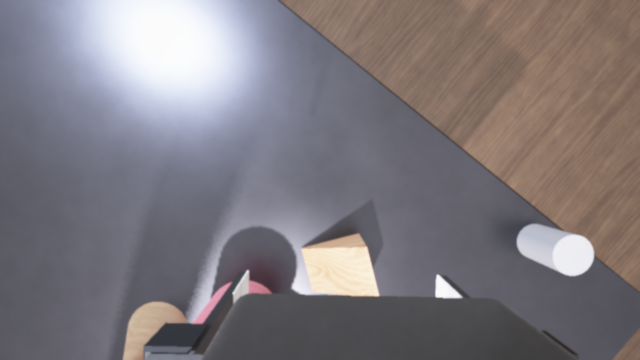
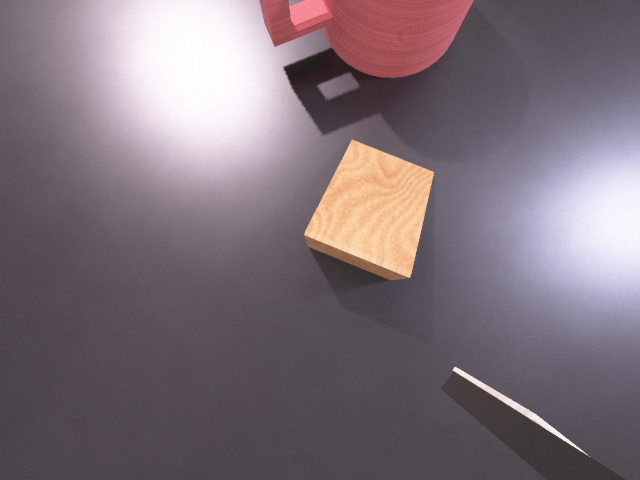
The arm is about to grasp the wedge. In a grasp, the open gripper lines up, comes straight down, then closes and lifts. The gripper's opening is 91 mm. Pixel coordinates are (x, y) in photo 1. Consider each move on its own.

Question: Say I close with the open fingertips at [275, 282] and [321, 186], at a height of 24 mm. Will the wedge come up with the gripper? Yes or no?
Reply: No

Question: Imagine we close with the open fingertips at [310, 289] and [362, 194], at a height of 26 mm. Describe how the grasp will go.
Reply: It slips out of the fingers as they lift.
